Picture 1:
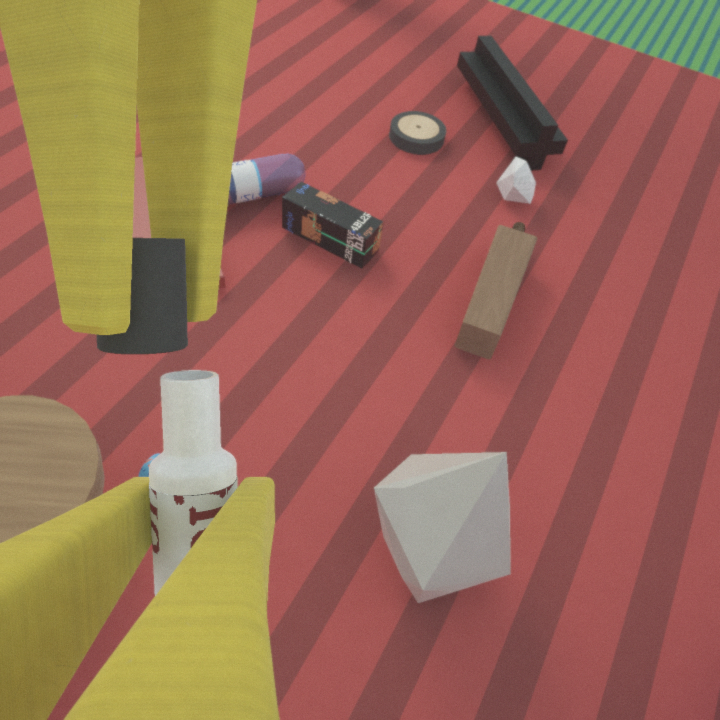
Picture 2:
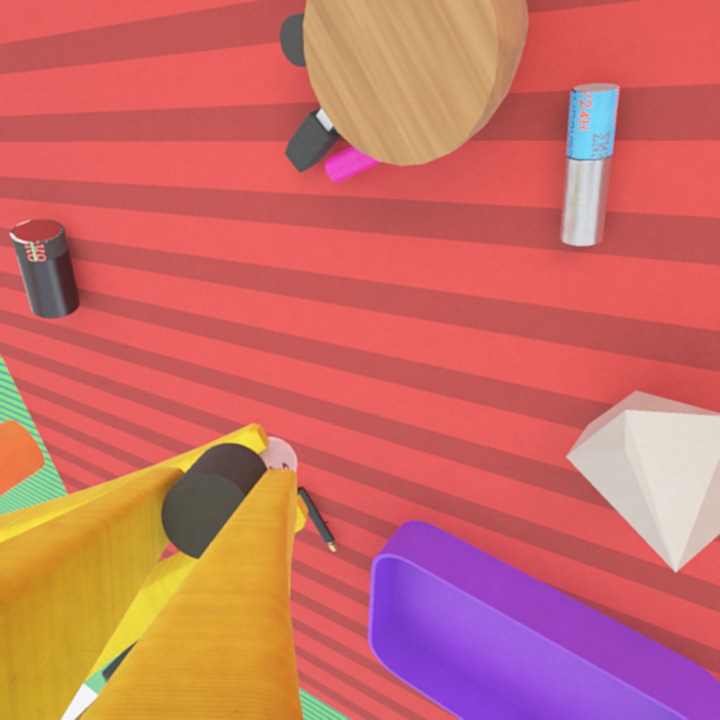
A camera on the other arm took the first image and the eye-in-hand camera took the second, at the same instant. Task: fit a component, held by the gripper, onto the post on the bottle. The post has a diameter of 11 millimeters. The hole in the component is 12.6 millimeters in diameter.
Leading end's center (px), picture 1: (143, 347)
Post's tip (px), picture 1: (189, 375)
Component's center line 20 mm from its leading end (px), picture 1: (139, 247)
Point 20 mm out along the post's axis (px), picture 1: (185, 271)
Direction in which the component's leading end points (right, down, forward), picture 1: [-0.02, 0.98, 0.19]
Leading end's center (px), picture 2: (231, 480)
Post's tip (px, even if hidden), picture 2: (235, 524)
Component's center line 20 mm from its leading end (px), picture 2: (208, 513)
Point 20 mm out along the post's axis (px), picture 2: (214, 562)
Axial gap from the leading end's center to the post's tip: 4.5 mm
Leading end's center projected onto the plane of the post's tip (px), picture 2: (235, 473)
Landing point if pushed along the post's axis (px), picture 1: (144, 368)
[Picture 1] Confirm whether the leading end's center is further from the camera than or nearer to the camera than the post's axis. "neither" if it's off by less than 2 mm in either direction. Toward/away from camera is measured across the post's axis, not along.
Further
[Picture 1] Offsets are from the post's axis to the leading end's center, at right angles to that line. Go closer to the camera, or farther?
Closer.
